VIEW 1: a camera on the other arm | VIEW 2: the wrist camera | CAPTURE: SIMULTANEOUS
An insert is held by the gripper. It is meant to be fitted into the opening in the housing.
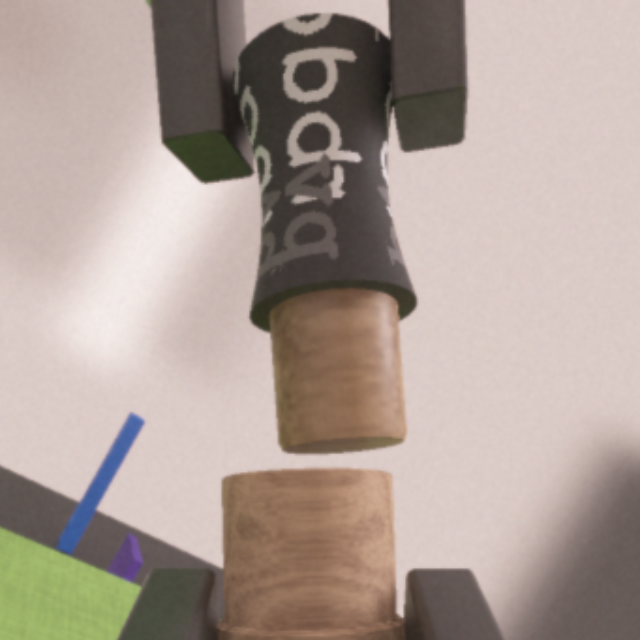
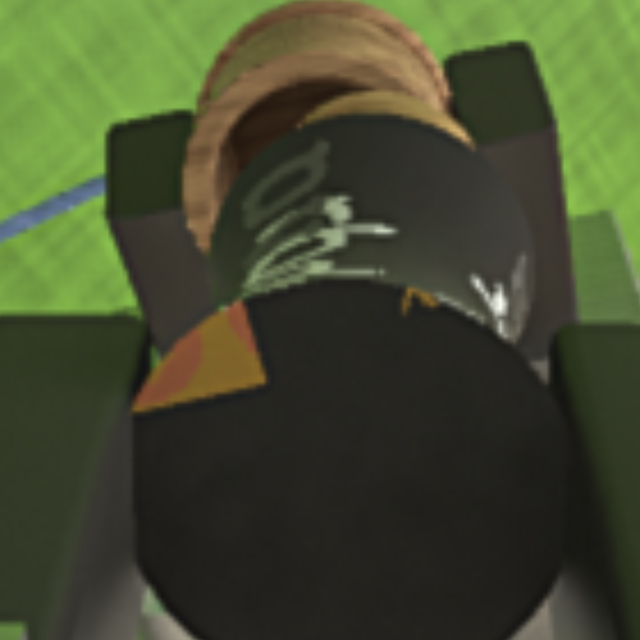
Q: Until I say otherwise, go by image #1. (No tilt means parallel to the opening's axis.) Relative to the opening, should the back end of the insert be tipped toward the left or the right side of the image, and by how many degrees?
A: Toward the right side, 3 degrees
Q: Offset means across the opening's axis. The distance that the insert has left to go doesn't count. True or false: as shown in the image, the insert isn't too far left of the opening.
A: True
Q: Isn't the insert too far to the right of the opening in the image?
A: Yes
